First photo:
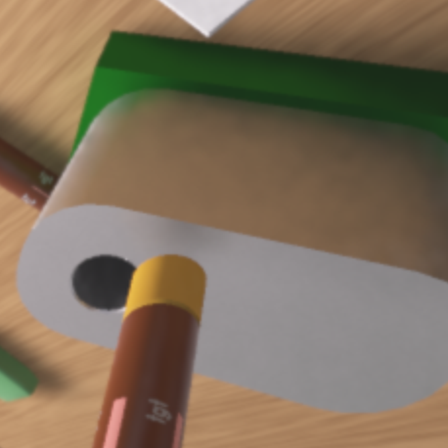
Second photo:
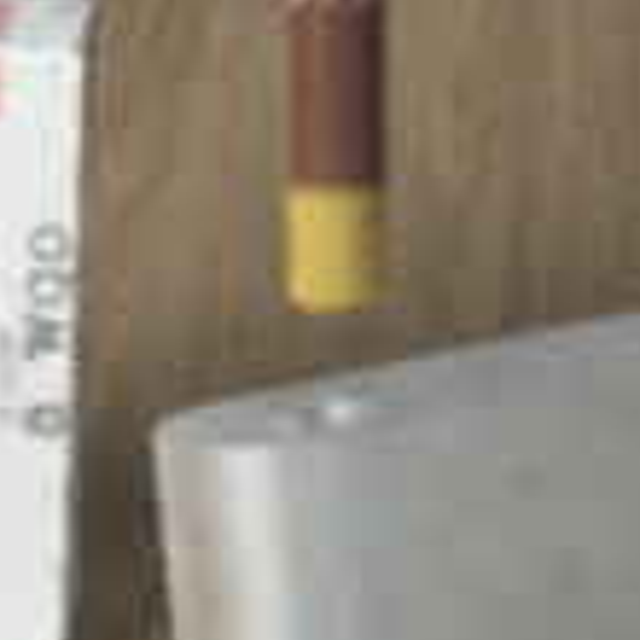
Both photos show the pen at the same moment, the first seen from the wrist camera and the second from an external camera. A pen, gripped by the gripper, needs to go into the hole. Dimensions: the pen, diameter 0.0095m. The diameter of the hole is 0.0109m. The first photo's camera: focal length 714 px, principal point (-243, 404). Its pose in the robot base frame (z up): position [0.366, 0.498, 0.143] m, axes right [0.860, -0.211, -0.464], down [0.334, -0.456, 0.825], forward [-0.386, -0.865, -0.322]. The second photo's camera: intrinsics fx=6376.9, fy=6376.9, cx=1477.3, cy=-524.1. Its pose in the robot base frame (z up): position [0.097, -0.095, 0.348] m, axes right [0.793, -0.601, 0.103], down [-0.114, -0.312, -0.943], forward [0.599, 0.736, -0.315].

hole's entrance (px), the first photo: (106, 284)
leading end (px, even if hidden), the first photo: (169, 277)
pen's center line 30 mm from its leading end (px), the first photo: (141, 423)
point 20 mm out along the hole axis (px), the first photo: (76, 356)
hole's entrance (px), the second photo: (318, 412)
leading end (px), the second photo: (339, 304)
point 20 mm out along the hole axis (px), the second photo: (296, 205)
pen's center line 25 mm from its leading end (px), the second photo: (337, 49)
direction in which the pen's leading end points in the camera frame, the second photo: [0.00, 1.00, 0.08]
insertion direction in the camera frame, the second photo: [0.09, 0.99, 0.07]
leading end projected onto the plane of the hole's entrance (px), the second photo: (348, 384)
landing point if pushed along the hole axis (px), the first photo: (178, 249)

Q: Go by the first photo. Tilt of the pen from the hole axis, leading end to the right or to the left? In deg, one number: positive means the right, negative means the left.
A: -4

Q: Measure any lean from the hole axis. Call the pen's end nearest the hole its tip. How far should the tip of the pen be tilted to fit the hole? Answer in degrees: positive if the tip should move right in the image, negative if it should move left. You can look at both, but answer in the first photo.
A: +4°

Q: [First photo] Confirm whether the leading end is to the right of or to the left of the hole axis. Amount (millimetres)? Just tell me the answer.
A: right, 8.2 mm

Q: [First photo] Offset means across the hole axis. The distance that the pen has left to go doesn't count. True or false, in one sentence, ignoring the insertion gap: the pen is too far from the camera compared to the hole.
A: False, it is not too far from the camera.

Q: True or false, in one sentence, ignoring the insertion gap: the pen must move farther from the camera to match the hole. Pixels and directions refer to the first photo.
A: True, it must move farther from the camera.

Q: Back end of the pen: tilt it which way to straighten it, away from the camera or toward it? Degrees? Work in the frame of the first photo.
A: Toward the camera, 4°

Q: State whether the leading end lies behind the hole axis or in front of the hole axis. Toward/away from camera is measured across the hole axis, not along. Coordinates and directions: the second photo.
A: behind

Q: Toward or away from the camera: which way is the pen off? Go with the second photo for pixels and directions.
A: Away from the camera
